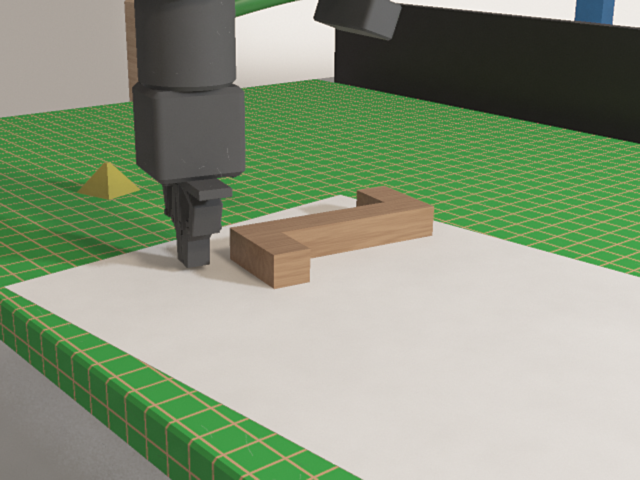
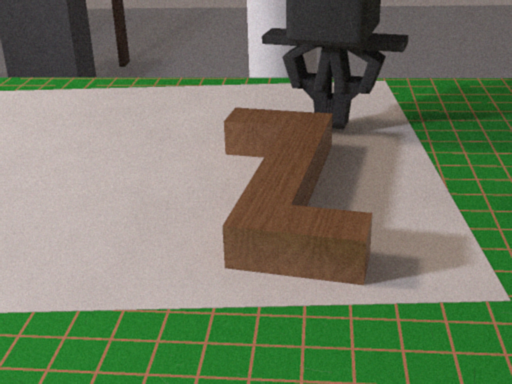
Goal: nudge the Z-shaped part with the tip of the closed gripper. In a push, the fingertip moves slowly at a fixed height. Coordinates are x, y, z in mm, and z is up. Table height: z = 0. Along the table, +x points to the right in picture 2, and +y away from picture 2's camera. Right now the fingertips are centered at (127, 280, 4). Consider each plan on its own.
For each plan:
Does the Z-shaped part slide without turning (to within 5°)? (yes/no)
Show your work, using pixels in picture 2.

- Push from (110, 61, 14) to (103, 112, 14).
Center of mass: (286, 178)
Path: (345, 309) to (316, 241)
Looking along the push, its line passes 1 mm right of the center of mass.
That leaves almost no lever to turn it.
Answer: yes

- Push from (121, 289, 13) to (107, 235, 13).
Center of mass: (286, 178)
Path: (322, 108) to (306, 138)
The line of the push goes through the center of mass.
That leaves almost no lever to turn it.
Answer: yes

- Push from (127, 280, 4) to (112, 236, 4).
Center of mass: (286, 178)
Path: (332, 124) to (314, 150)
Looking along the push, its line passes 1 mm left of the center of mass.
That leaves almost no lever to turn it.
Answer: yes
